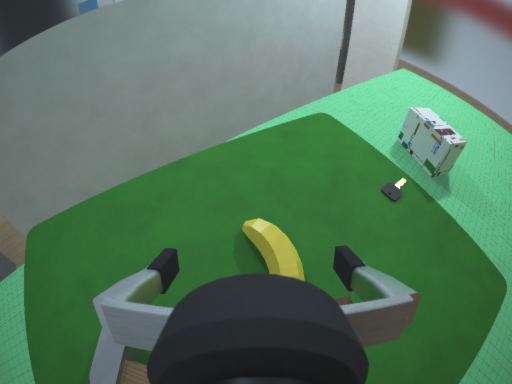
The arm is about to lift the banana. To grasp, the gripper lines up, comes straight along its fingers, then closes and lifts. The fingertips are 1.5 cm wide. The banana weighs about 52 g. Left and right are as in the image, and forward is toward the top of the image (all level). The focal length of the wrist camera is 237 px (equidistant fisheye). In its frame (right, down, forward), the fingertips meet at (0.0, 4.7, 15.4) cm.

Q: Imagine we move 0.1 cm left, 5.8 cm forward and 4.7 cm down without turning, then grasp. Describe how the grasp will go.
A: It slips out of the fingers as they lift.

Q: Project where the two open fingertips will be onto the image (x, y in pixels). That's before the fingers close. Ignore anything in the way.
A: (200, 227) and (310, 225)

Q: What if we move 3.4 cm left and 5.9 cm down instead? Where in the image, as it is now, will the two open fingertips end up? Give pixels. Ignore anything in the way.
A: (162, 284) and (279, 287)

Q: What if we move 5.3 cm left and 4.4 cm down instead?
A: (138, 276) and (257, 282)

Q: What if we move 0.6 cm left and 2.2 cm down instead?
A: (179, 271) and (319, 270)

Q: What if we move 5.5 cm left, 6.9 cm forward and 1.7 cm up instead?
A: (131, 174) and (255, 170)
